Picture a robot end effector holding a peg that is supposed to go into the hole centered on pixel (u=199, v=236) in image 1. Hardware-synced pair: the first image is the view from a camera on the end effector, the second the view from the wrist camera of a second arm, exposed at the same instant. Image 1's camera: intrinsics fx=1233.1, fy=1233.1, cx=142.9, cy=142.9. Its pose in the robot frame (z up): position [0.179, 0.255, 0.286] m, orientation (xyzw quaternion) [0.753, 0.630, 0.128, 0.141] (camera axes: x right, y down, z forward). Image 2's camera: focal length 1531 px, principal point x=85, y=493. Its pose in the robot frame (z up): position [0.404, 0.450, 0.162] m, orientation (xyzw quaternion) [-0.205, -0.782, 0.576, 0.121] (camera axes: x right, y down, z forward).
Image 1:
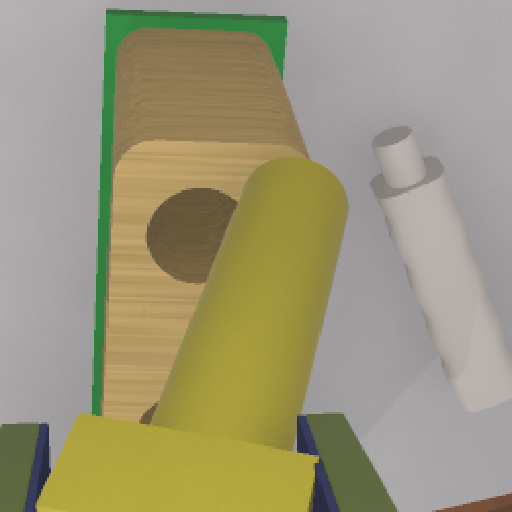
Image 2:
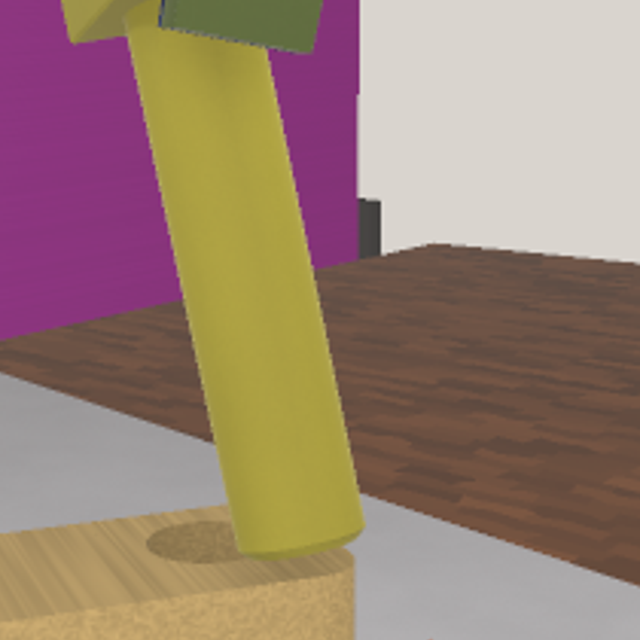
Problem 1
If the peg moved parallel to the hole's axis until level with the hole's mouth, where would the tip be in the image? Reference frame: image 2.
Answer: x=303, y=568

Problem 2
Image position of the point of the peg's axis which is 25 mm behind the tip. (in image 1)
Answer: x=273, y=273

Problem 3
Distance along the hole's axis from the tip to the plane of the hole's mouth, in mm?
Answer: 3 mm

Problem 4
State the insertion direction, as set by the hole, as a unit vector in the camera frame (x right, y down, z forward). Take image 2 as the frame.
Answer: [0.05, 0.95, 0.31]

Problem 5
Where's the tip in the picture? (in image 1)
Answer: x=296, y=200

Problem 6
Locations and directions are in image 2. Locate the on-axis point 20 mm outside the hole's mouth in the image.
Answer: x=204, y=422

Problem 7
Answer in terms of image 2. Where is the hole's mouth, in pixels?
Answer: x=207, y=541

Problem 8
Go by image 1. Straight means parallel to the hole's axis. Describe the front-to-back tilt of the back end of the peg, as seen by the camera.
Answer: Leaning away from the camera

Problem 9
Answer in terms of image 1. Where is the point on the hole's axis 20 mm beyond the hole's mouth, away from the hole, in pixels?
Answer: x=206, y=287

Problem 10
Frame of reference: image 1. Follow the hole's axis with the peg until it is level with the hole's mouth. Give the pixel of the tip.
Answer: x=293, y=193

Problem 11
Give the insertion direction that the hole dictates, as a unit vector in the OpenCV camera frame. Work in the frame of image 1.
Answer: [-0.01, -0.37, 0.93]

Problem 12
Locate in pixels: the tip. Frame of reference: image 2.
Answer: x=303, y=548

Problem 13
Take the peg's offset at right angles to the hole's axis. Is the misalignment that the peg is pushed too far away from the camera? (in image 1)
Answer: No

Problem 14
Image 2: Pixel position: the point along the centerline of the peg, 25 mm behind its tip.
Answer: x=269, y=387

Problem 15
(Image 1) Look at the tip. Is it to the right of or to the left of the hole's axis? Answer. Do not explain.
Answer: Right

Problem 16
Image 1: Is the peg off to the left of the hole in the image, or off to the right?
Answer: It's off to the right.

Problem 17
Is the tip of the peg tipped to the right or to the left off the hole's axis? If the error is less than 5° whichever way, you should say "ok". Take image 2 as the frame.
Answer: Right
